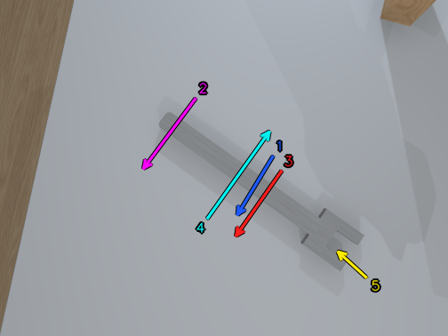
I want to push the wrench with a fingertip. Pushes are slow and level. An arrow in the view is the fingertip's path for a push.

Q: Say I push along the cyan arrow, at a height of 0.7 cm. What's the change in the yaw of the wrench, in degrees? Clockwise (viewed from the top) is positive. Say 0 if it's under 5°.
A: 34
